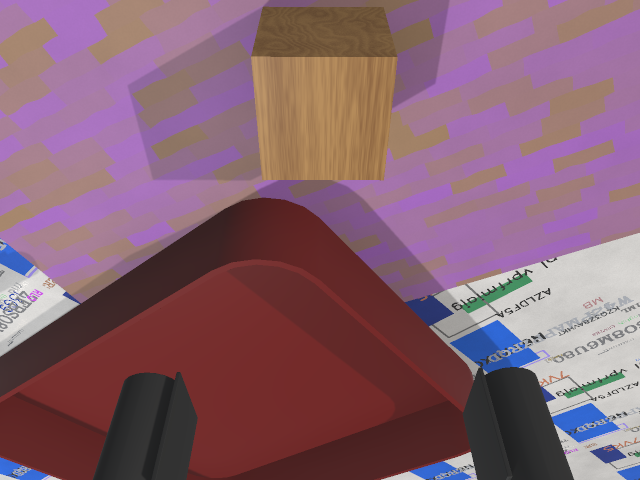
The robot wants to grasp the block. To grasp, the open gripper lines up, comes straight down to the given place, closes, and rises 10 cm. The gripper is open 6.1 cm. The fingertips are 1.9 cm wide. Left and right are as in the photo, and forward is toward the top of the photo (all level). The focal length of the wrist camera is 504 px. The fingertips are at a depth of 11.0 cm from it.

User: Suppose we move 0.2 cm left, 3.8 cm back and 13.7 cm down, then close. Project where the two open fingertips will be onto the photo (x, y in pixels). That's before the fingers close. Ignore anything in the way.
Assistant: (254, 173) and (384, 170)

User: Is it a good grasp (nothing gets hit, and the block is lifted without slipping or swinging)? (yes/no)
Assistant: no
